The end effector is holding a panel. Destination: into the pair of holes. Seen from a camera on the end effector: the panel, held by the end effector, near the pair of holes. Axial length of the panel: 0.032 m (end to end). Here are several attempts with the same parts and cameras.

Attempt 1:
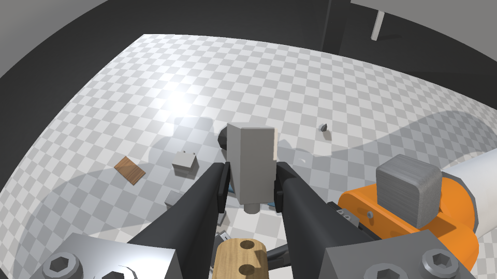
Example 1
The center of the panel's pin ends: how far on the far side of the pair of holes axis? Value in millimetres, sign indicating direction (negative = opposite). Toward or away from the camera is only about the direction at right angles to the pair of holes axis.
3

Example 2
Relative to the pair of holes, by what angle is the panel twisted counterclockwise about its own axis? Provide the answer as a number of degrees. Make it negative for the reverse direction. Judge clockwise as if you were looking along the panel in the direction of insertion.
13

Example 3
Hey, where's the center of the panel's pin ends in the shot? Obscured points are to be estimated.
(246, 202)

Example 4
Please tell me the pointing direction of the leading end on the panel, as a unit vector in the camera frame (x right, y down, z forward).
[-0.02, 0.99, 0.12]

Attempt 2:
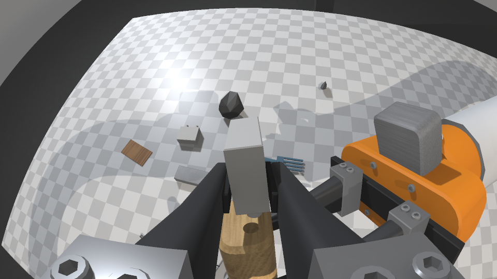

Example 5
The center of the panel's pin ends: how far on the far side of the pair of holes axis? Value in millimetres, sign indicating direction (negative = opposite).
-4

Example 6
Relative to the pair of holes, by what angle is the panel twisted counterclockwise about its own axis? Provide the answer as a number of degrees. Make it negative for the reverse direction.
0

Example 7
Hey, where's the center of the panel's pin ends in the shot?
(254, 201)

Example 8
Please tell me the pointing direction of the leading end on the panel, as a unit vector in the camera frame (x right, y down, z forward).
[0.13, 0.93, 0.35]

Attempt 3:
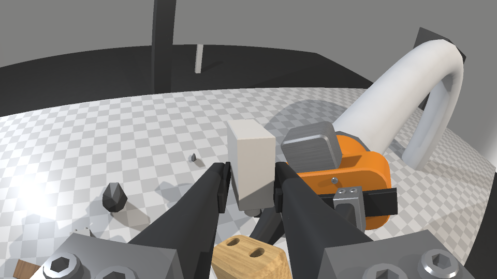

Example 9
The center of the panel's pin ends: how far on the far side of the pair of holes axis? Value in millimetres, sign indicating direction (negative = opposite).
-2

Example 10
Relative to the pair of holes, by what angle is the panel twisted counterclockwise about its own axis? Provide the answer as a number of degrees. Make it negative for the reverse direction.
-31

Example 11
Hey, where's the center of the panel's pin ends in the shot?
(248, 202)

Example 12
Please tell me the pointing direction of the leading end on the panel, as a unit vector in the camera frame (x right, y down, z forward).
[0.01, 0.97, 0.25]
